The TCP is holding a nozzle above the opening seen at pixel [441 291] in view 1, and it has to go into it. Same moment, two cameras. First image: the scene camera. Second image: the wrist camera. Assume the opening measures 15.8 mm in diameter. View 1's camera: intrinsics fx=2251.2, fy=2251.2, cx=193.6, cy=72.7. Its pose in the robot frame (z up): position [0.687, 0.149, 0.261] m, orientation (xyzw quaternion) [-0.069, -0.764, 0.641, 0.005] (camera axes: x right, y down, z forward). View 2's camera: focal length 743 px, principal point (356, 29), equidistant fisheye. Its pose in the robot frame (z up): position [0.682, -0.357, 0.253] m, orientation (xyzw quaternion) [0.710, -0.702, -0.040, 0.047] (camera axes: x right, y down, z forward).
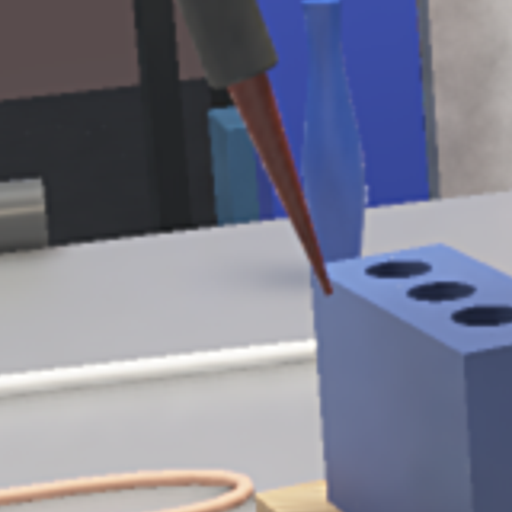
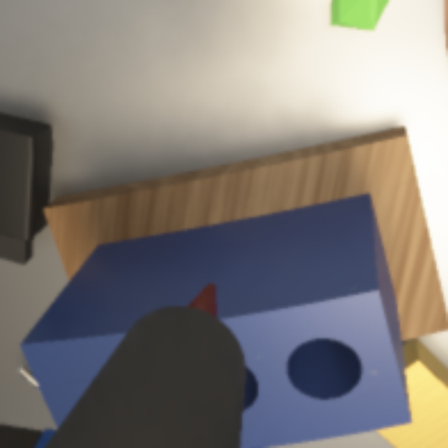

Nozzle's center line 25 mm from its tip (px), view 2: (200, 316)
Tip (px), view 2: (211, 287)
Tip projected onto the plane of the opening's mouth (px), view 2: (212, 282)
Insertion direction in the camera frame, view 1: [0.08, 0.98, 0.18]
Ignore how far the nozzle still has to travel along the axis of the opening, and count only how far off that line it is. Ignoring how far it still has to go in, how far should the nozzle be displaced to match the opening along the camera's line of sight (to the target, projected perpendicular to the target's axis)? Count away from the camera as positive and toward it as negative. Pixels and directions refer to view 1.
+4.8 mm
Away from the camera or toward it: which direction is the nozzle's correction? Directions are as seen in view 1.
Away from the camera.
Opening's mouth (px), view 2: (221, 385)
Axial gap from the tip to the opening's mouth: 2.3 mm
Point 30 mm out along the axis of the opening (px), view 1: (432, 161)
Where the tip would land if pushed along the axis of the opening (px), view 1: (330, 304)
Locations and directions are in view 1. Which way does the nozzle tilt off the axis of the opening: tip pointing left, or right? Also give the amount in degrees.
17° right
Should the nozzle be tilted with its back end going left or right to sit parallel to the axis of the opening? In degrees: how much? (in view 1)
17° right
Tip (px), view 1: (329, 294)
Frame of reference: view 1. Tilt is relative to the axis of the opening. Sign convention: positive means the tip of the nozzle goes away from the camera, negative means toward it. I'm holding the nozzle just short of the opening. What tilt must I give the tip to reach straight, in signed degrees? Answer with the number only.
4
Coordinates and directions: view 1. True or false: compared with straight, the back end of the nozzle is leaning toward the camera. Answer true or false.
false
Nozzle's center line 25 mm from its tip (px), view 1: (289, 190)
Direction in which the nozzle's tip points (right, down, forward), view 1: [0.36, 0.93, 0.09]
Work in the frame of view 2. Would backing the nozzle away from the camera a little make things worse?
No
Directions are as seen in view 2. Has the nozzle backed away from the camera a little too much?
No
